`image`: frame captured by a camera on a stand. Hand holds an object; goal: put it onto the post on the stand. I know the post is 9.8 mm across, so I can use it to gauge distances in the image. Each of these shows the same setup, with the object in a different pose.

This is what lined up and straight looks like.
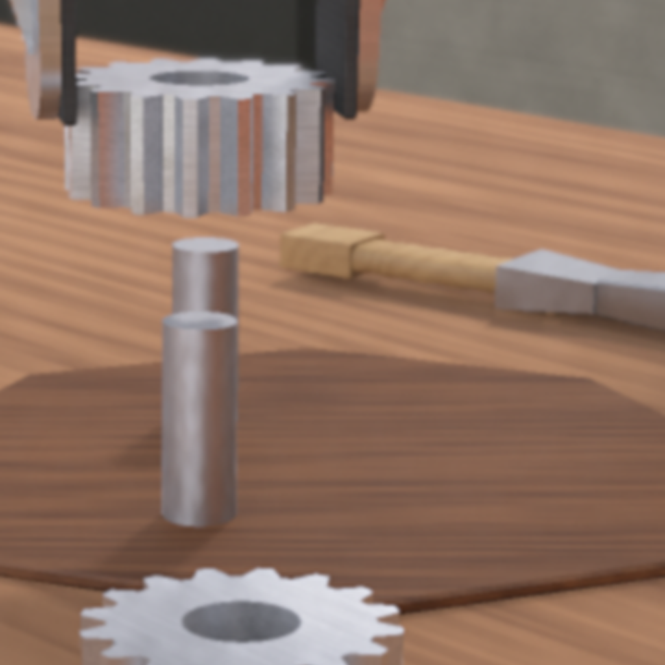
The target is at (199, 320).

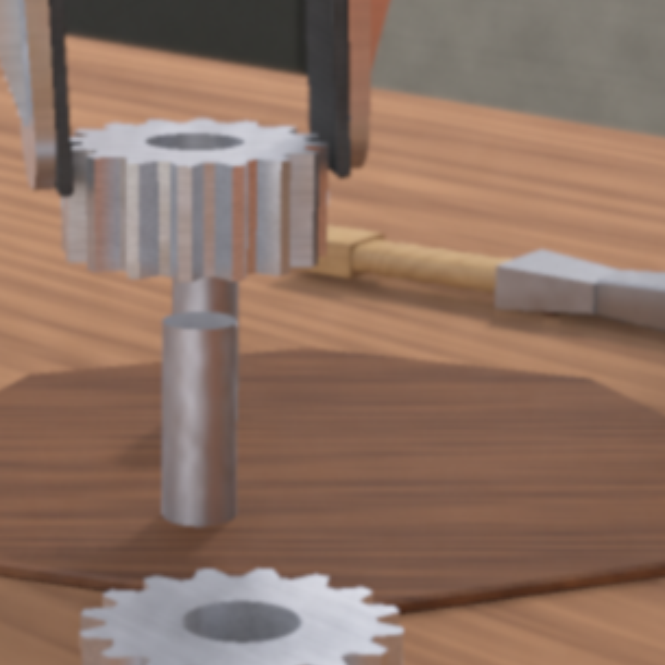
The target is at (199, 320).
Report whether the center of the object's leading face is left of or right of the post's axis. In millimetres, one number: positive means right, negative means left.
-1
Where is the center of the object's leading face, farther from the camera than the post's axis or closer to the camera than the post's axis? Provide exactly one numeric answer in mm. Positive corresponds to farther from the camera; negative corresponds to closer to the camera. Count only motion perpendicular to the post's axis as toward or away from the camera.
1
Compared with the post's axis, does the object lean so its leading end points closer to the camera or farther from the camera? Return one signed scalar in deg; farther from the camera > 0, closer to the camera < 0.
0
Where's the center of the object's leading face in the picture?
(194, 252)
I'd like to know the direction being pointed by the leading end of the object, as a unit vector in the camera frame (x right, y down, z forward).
[-0.02, 0.95, 0.31]

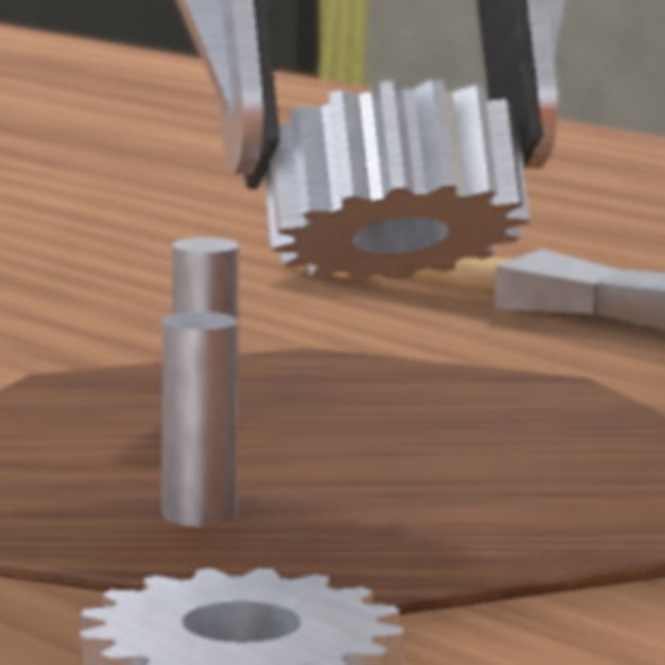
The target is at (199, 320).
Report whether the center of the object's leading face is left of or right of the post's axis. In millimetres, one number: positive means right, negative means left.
26
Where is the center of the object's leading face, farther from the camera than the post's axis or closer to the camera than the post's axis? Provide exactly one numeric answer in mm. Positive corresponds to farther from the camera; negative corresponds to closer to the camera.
8
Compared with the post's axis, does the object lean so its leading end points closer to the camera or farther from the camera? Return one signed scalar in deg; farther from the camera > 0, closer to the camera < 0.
-33
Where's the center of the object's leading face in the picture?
(400, 235)
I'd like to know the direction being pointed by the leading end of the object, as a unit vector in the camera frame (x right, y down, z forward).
[0.10, 0.96, -0.25]

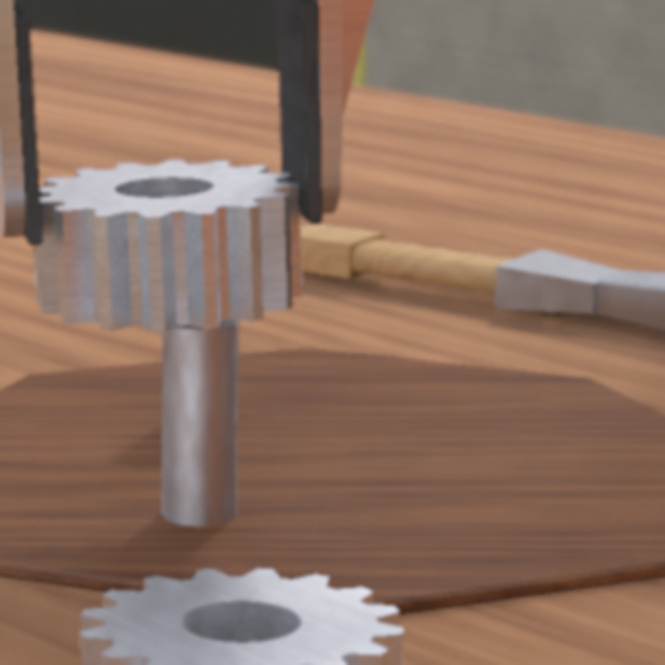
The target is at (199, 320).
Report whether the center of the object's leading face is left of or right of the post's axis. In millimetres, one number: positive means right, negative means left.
-4
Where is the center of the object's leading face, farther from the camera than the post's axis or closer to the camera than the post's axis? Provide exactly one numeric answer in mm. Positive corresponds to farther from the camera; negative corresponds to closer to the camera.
-3
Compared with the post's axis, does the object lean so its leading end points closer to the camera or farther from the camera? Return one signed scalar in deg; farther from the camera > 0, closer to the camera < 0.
1
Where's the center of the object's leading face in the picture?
(169, 297)
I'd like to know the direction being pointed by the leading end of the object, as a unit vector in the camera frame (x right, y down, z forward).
[0.03, 0.94, 0.33]
